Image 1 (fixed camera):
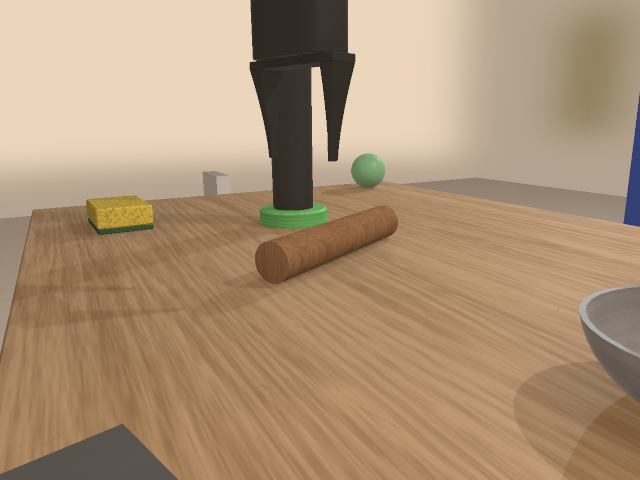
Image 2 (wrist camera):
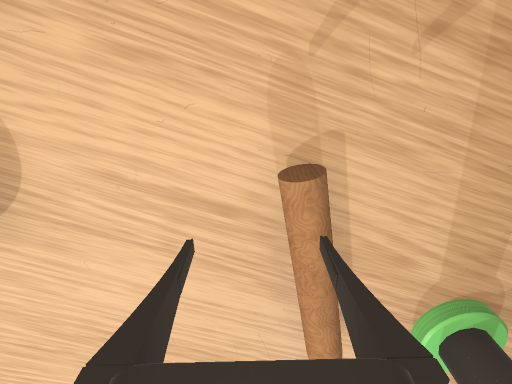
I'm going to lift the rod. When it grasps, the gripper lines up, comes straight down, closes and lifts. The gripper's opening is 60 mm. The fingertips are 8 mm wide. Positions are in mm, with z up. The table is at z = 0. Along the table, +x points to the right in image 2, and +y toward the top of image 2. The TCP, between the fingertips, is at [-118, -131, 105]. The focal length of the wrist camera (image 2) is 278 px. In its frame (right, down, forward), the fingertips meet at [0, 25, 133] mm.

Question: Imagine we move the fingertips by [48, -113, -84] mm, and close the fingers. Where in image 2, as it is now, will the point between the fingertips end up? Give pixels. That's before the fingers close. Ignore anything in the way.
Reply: [307, 293]

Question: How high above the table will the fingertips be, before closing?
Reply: 21 mm

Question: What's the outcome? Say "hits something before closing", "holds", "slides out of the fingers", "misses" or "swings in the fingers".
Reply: holds

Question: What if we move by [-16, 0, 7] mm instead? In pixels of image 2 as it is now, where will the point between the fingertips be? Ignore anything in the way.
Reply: [222, 252]

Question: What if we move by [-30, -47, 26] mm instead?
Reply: [192, 362]

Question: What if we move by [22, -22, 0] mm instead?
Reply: [299, 280]

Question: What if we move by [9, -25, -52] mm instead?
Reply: [269, 229]

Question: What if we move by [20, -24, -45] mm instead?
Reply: [286, 234]

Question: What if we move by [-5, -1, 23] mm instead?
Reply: [245, 280]

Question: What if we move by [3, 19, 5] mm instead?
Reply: [264, 214]

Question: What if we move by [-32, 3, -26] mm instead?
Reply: [199, 212]
